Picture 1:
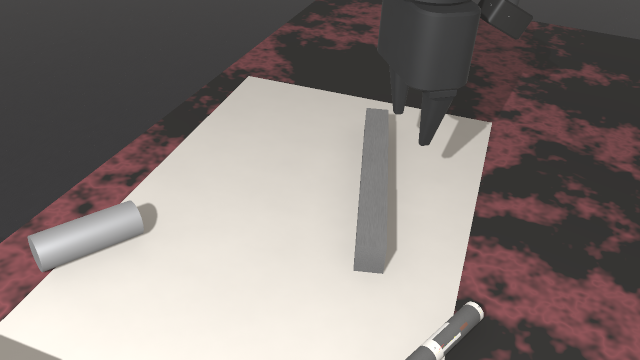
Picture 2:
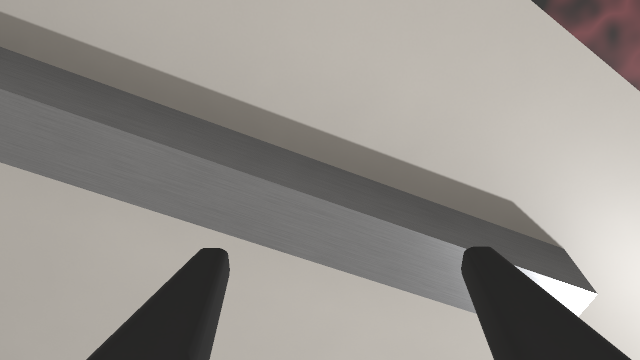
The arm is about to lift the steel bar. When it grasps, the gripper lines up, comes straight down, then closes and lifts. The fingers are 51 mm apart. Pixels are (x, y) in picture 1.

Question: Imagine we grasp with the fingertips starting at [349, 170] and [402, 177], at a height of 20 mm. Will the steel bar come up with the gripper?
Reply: Yes.
